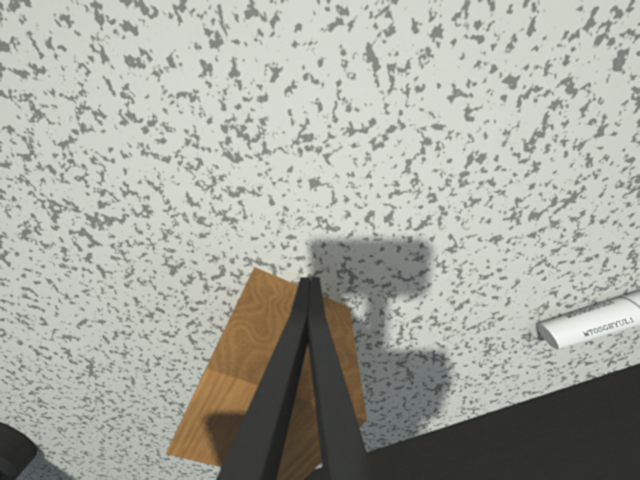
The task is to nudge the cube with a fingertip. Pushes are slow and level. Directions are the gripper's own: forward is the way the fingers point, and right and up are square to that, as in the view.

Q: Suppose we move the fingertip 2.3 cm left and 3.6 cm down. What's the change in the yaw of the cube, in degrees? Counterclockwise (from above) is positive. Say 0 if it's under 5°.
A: 23

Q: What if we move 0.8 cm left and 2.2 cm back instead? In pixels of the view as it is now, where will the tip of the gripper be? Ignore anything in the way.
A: (285, 326)

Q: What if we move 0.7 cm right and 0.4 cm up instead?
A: (325, 283)

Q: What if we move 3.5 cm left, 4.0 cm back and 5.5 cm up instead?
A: (137, 197)

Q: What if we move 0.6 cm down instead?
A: (310, 301)
